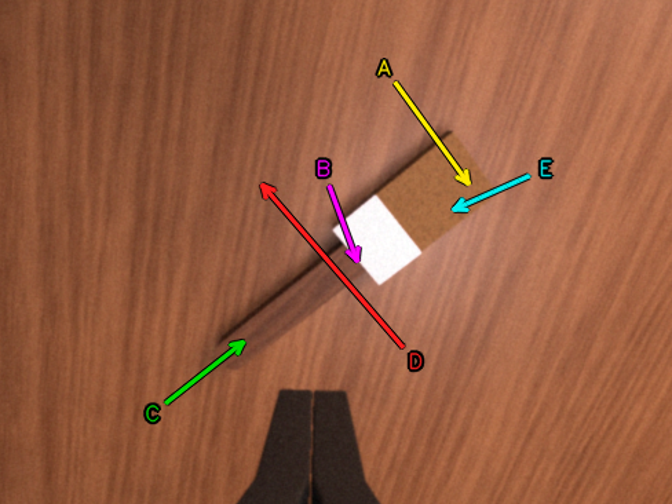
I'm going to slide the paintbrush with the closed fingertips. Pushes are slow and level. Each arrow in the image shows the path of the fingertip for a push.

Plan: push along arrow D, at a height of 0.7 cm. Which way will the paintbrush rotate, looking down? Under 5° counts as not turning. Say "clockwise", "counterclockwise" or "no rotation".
clockwise
